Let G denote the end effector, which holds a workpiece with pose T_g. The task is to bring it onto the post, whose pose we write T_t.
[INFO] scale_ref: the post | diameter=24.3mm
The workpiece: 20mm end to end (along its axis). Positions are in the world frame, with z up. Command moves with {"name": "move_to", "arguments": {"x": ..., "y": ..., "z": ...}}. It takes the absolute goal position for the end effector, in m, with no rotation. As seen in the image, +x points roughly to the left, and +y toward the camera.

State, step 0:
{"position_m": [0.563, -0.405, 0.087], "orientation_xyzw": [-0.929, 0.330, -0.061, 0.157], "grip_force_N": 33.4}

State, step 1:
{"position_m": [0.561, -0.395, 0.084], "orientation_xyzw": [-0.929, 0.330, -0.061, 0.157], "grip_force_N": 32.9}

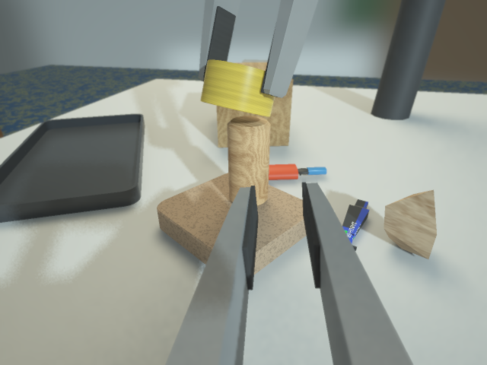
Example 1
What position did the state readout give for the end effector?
[0.561, -0.395, 0.084]

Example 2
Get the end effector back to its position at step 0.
{"name": "move_to", "arguments": {"x": 0.563, "y": -0.405, "z": 0.087}}

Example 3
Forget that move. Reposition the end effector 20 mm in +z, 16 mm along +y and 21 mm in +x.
{"name": "move_to", "arguments": {"x": 0.582, "y": -0.379, "z": 0.104}}
